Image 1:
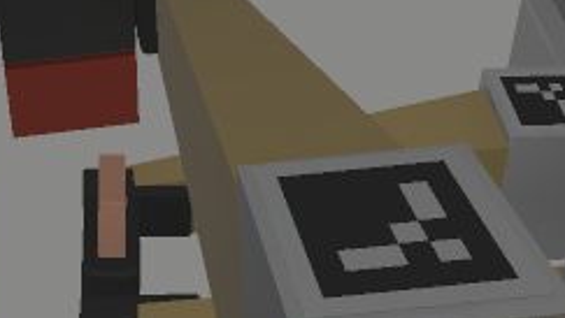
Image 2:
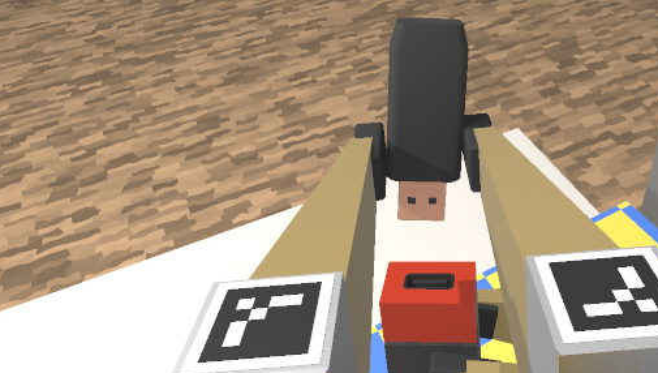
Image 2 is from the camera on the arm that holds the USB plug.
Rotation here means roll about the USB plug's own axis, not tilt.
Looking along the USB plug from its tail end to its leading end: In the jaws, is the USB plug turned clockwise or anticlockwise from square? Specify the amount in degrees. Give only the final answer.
1 degree anticlockwise
